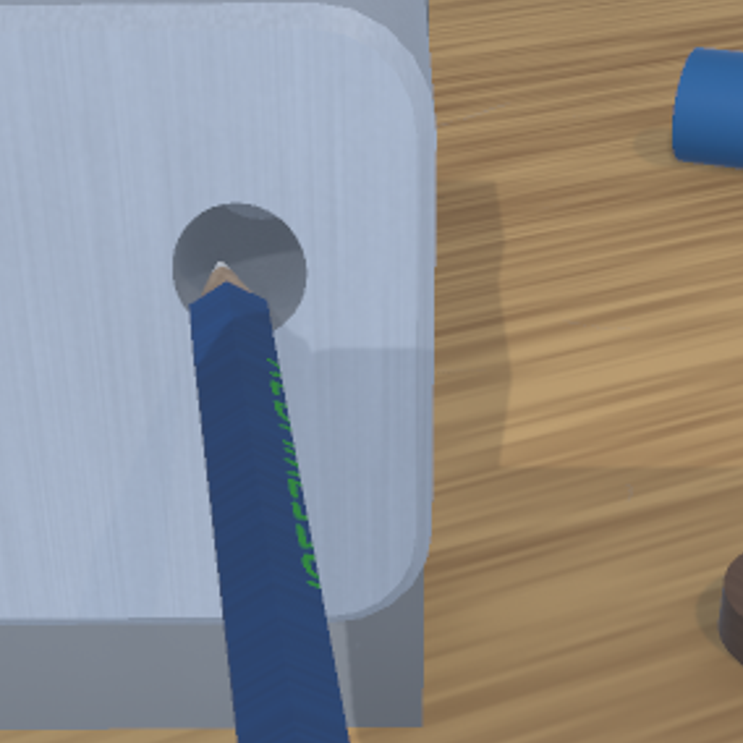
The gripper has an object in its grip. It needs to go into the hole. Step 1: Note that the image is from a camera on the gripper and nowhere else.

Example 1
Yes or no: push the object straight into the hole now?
No. Tilt the object's back end 8 deg left and 2 deg closer to the camera, pivoting on its leading end. Move the object 3.4 mm farther from the camera. Then guide it straight in.

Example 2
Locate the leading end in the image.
(220, 265)

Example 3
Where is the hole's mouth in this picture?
(239, 272)

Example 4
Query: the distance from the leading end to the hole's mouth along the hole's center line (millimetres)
8.9

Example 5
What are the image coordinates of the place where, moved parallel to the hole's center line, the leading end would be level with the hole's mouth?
(227, 229)
